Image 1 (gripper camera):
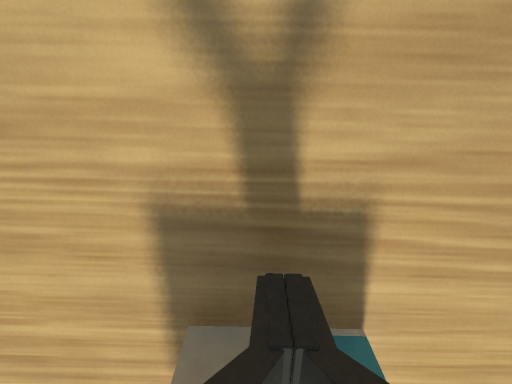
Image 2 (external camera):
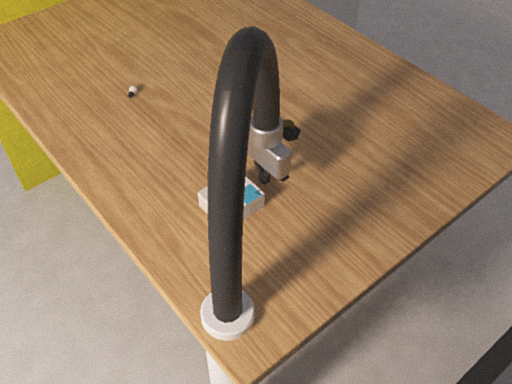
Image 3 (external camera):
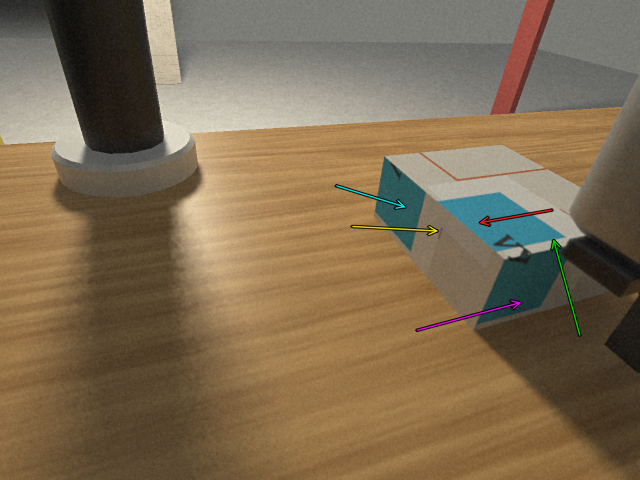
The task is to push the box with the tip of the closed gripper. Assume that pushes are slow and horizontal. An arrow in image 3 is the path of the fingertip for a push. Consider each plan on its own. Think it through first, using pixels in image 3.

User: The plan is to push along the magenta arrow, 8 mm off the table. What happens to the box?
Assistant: Center of mass: (490, 220)
Path: (416, 330) to (519, 302)
Looking along the push, its line passes 46 mm right of the center of mass.
Pushing on the right turns it counterclockwise.
Answer: It slides, and turns counterclockwise by about 25° (seen from above).

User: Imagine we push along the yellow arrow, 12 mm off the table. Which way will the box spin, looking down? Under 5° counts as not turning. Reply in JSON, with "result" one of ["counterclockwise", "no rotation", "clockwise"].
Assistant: Center of mass: (490, 220)
Path: (352, 226) to (436, 230)
The line of the push goes through the center of mass.
That leaves almost no lever to turn it.
Answer: {"result": "no rotation"}
